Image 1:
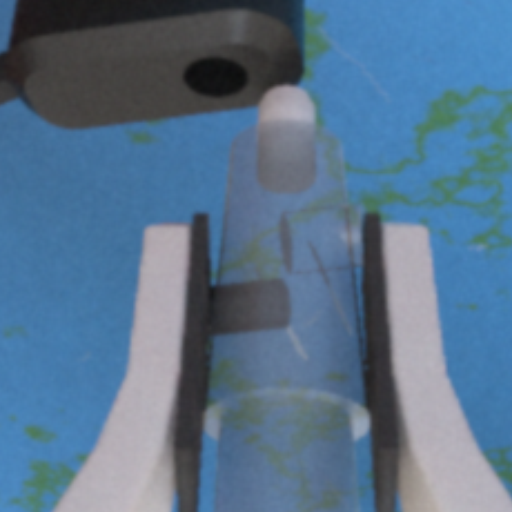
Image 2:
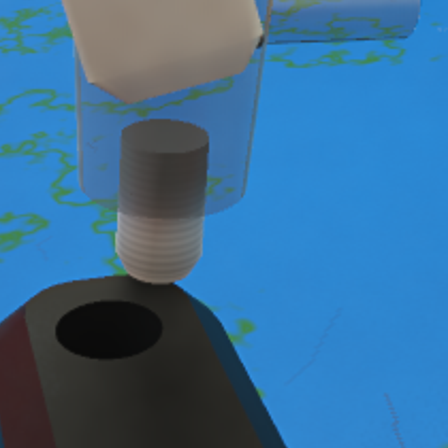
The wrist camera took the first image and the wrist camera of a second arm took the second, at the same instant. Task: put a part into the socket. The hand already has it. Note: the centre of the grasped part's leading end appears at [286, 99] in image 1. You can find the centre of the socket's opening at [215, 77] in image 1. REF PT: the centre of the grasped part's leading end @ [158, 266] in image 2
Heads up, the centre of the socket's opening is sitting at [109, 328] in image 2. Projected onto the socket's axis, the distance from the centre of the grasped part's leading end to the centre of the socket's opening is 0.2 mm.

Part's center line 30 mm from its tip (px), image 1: [286, 402]
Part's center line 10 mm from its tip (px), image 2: [166, 116]
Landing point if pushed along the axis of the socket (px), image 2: [158, 269]
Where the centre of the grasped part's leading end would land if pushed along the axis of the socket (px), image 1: [286, 97]

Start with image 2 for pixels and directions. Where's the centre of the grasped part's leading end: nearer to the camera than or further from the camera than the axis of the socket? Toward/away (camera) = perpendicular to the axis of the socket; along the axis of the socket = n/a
Further

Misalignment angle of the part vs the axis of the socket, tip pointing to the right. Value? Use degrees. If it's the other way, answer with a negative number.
-2

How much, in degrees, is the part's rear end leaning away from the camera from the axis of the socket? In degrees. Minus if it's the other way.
+1

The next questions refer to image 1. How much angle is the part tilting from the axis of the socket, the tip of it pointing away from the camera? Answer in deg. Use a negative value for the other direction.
-2

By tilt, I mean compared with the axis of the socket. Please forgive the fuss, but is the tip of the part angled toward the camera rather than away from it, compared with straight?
Yes
